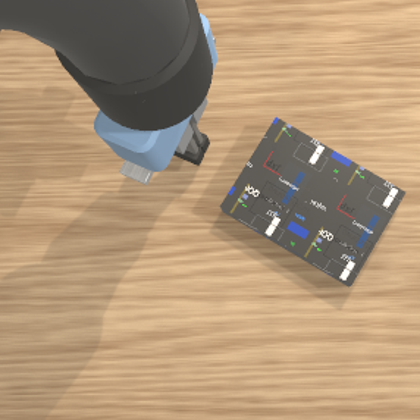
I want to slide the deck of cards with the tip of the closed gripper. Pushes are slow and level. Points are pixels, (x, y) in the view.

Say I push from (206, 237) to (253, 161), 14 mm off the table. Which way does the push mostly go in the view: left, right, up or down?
up

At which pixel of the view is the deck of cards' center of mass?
(312, 202)

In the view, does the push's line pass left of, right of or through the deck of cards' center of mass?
Left of it

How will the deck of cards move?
It slides, and turns clockwise by about 35° (seen from above).
